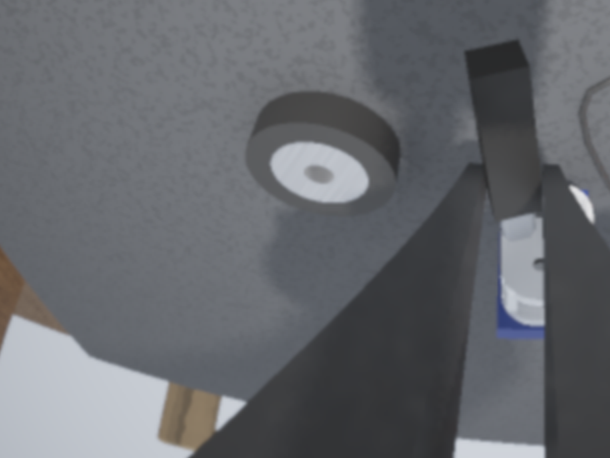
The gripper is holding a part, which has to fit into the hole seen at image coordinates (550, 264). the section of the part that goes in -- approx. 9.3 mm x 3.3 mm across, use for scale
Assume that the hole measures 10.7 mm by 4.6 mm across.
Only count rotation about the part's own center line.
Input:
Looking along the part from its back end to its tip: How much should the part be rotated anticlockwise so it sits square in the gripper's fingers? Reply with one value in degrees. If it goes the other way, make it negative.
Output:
-15

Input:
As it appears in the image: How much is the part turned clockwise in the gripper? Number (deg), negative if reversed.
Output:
-15

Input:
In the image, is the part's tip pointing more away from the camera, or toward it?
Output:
Away

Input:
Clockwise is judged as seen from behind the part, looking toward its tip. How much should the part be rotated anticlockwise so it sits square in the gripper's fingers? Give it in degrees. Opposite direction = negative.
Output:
-15

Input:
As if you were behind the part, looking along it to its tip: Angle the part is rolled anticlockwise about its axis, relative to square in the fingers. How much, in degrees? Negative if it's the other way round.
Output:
15
